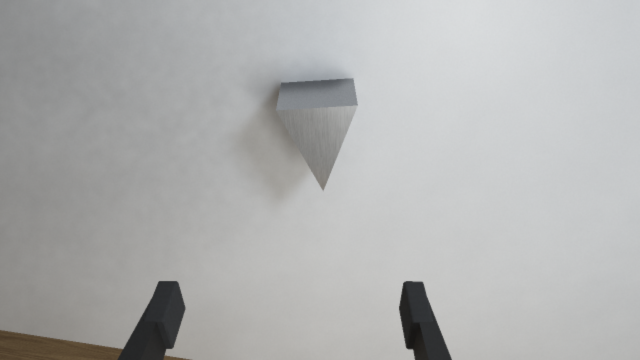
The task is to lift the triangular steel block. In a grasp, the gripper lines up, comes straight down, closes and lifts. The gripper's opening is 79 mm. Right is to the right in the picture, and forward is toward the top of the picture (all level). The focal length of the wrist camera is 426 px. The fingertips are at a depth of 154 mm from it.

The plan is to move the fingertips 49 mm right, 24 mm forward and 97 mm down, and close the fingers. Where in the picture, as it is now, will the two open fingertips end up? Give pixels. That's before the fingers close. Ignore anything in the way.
(318, 113) and (471, 113)

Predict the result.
A finger hits the triangular steel block on the way in.

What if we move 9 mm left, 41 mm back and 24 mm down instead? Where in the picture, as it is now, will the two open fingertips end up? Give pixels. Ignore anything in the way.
(192, 312) and (363, 312)

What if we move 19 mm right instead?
(235, 294) and (453, 295)

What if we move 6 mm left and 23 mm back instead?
(177, 332) and (378, 333)

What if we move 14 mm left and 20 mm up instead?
(122, 343) and (366, 343)
